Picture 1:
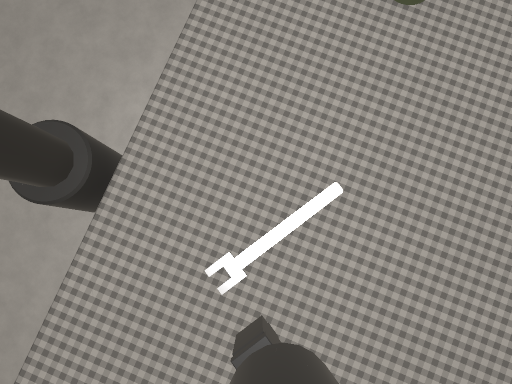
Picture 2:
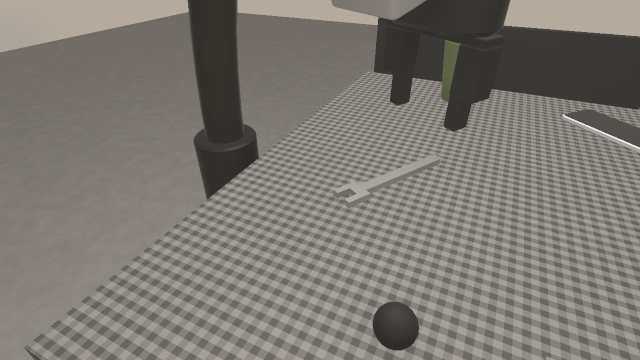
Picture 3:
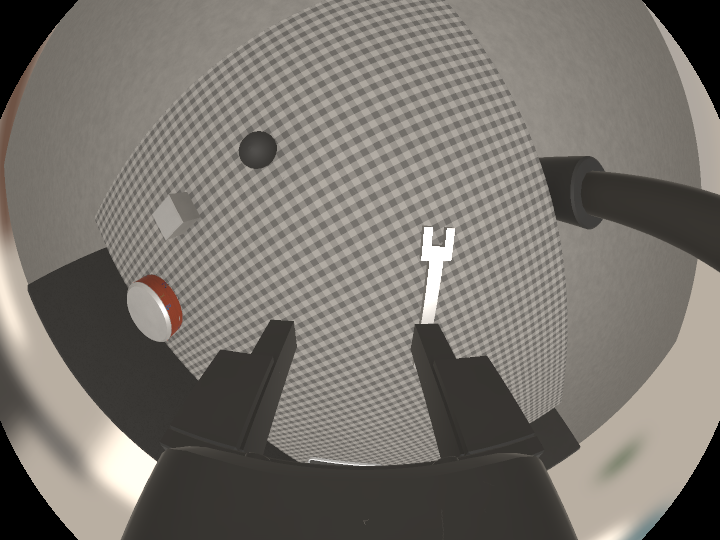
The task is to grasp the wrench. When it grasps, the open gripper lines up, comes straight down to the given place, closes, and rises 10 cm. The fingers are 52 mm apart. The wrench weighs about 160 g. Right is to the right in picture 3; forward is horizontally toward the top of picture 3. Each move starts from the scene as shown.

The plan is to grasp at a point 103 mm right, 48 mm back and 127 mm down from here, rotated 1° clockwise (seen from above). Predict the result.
A finger hits the wrench on the way in.

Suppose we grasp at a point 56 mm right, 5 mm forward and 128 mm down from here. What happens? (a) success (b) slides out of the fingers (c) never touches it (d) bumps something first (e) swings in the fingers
d

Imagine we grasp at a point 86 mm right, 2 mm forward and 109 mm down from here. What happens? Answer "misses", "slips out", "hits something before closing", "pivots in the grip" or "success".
misses

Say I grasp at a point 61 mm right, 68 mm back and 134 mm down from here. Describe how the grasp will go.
A finger hits the table on the way in.

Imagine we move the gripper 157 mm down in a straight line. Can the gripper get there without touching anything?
No

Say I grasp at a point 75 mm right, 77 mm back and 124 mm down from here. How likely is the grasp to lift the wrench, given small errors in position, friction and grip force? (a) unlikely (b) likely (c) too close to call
c
